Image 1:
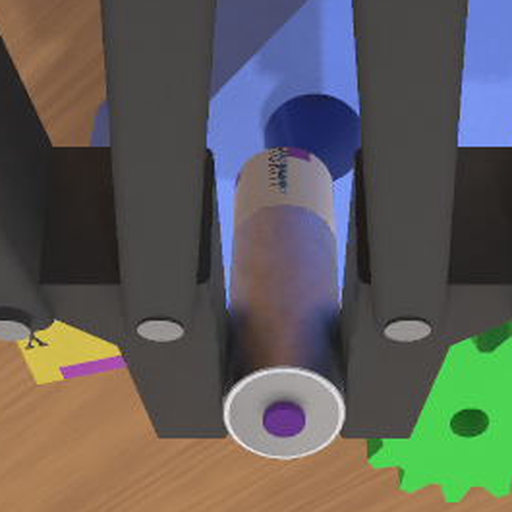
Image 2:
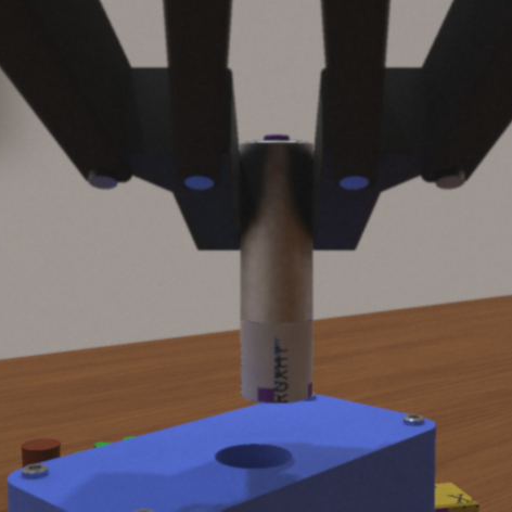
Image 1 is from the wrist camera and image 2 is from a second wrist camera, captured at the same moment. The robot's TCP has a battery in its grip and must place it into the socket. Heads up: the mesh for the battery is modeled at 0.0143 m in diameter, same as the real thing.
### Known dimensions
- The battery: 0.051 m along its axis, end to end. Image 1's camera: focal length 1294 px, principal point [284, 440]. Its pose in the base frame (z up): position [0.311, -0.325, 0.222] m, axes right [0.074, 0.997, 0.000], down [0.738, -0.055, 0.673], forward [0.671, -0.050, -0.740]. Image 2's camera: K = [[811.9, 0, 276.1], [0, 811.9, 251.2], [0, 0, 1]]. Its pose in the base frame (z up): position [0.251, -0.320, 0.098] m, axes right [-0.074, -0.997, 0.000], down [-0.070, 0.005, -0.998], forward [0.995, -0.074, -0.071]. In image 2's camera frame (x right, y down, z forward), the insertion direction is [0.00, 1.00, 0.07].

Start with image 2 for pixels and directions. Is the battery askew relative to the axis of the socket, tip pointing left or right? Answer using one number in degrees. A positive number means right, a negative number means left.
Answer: 0
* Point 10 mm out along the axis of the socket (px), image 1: [315, 175]
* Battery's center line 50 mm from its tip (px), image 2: [276, 142]
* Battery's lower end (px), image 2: [276, 395]
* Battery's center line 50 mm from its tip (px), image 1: [284, 416]
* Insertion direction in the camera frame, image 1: [0.00, -0.67, 0.74]
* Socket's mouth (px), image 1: [314, 140]
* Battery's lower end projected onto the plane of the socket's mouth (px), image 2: [276, 453]
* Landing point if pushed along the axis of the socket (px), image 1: [284, 147]
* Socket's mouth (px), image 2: [253, 455]
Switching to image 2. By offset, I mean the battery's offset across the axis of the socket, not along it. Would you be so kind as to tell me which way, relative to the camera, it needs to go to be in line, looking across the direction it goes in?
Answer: Toward the camera
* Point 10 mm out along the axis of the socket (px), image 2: [253, 406]
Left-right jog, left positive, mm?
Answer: 5 mm
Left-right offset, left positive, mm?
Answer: -5 mm
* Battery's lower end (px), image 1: [284, 189]
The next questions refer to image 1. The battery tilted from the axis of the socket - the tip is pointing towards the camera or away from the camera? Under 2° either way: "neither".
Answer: neither
